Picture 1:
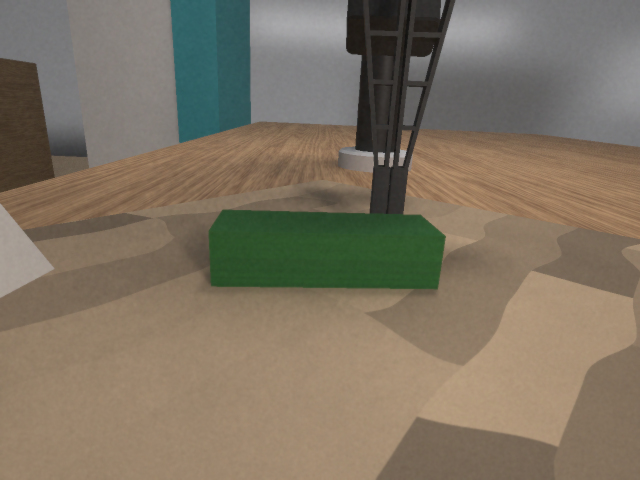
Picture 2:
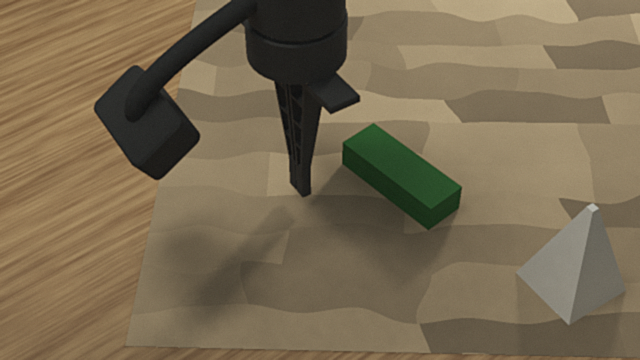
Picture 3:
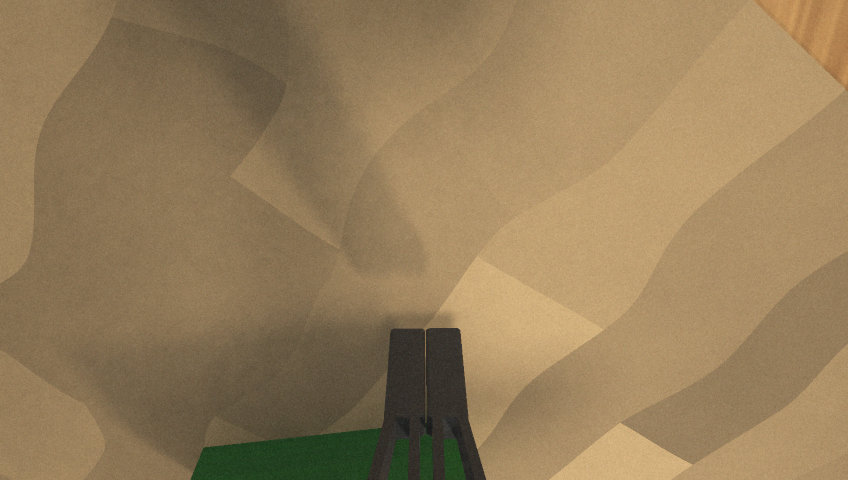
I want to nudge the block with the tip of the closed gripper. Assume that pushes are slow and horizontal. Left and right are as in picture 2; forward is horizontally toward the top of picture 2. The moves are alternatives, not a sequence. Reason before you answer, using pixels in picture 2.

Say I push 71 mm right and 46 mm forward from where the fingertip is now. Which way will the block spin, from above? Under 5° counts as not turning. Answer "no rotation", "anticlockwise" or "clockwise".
Center of mass: (400, 174)
Path: (300, 188) to (394, 144)
Looking along the push, its line passes 30 mm left of the center of mass.
Pushing on the left turns it clockwise.
Answer: clockwise

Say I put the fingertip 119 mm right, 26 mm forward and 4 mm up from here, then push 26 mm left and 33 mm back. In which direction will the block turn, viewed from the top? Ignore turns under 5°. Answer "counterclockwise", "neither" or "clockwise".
Center of mass: (400, 174)
Path: (461, 159) to (430, 192)
Looking along the push, its line passes 28 mm left of the center of mass.
Pushing on the left turns it clockwise.
Answer: clockwise

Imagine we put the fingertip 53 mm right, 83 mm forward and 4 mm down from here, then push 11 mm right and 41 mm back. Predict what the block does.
Center of mass: (400, 174)
Path: (368, 115) to (384, 151)
Looking along the push, its line passes 1 mm right of the center of mass.
The fingertip meets that side 63° from head-on, so it slides along it, and the force ends up right of the center of mass.
That turns it counterclockwise.
Answer: It slides, and turns counterclockwise by about 10° (seen from above).

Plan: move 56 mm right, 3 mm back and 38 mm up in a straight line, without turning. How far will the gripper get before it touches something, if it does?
Path of the gripper's tip: (300, 188) to (379, 153)
Height above the table: 9 mm to 47 mm
Nothing is in the way.
Answer: All the way

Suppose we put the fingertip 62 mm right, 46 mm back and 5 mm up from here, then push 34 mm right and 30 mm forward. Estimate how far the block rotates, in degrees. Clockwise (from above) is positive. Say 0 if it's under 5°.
Center of mass: (400, 174)
Path: (388, 231) to (433, 199)
Looking along the push, its line passes 35 mm right of the center of mass.
Pushing on the right turns it counterclockwise.
Answer: -19

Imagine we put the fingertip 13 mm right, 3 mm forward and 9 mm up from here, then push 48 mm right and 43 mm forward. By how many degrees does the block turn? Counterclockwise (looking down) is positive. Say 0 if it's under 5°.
Center of mass: (400, 174)
Path: (318, 176) to (382, 136)
Looking along the push, its line passes 34 mm left of the center of mass.
Pushing on the left turns it clockwise.
Answer: -35
